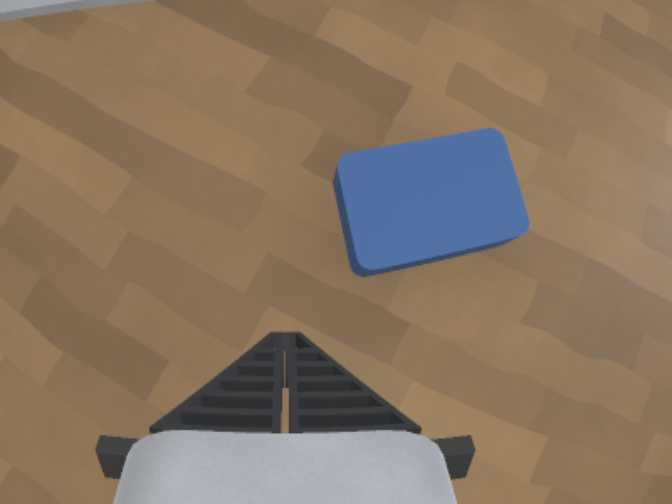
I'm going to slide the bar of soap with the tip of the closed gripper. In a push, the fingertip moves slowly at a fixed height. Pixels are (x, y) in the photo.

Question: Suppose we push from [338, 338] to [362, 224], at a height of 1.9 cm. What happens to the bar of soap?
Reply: It slides, and turns clockwise by about 15° (seen from above).
